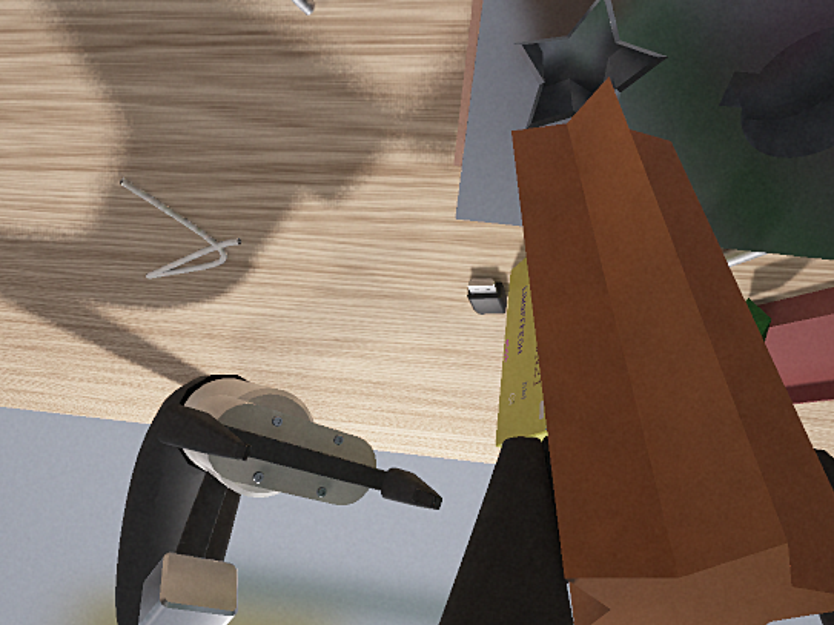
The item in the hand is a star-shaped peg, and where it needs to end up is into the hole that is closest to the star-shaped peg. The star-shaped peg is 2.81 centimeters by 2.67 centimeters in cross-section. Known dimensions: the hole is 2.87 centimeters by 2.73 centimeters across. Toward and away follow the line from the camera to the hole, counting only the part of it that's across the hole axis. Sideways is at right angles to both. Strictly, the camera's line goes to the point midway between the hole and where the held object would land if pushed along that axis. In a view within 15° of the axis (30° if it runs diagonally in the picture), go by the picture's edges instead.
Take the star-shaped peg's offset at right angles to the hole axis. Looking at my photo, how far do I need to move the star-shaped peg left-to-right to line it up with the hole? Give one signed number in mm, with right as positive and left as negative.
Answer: +2.1 mm
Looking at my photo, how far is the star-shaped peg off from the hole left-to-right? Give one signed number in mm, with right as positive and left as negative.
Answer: -2.1 mm
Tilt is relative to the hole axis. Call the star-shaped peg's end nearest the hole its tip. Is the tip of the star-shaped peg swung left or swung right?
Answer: It's swung left.
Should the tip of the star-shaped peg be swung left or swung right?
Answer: It should be swung right.
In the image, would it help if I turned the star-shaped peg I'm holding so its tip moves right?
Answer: Yes
